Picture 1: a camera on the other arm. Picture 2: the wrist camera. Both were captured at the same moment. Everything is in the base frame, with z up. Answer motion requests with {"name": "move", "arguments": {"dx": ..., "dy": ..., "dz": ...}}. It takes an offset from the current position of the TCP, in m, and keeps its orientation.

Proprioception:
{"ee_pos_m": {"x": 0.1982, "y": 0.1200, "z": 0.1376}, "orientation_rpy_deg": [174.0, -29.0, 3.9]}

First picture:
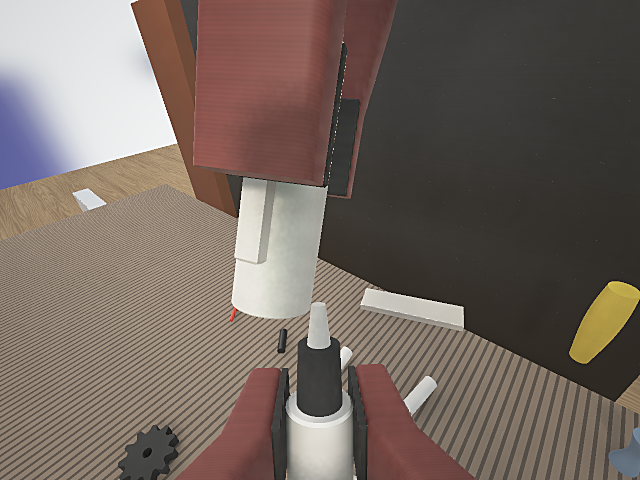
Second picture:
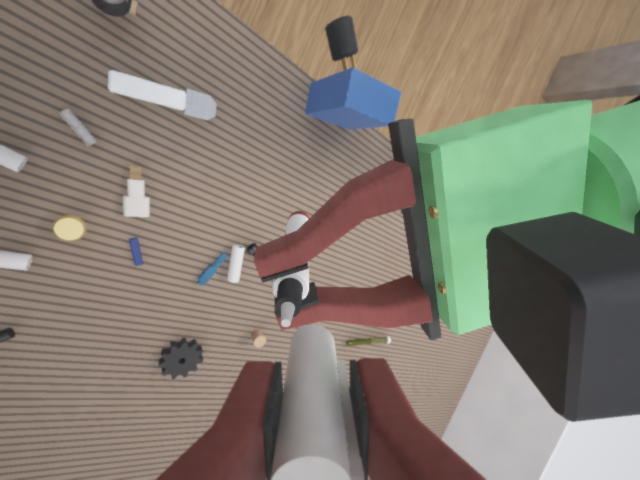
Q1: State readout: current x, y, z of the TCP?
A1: {"x": 0.1982, "y": 0.1200, "z": 0.1376}
